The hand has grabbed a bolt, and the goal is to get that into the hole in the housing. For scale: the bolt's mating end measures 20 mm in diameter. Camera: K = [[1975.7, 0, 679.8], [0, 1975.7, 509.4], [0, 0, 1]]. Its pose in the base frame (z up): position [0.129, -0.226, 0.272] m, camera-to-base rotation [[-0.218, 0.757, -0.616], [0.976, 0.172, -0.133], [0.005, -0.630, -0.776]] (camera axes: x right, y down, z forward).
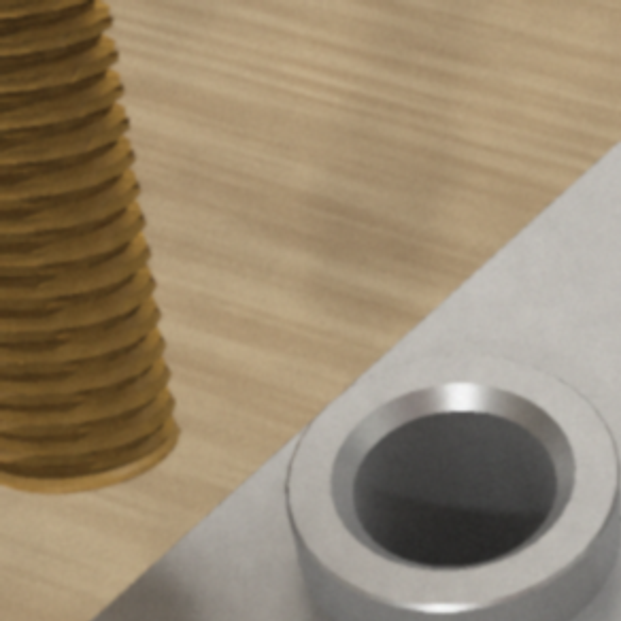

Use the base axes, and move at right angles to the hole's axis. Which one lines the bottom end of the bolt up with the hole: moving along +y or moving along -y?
+y
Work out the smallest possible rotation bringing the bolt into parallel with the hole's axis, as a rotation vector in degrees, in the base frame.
[-7, 22, 0]
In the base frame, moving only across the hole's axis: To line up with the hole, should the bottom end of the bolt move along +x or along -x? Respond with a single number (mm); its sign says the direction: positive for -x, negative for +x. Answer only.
9.5
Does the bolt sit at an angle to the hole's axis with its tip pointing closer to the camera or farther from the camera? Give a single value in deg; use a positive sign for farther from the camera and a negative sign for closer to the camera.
-22
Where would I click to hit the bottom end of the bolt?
(81, 452)
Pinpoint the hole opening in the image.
(453, 473)
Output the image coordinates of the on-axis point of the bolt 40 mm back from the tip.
(7, 56)
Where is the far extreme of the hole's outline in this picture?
(430, 401)
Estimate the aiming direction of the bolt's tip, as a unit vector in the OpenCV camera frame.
[0.02, 0.88, 0.47]
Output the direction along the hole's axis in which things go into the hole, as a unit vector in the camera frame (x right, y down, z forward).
[-0.01, 0.63, 0.78]
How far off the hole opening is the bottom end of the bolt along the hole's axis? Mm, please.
4.9 mm
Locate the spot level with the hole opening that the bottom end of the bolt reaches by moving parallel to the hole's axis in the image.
(92, 484)
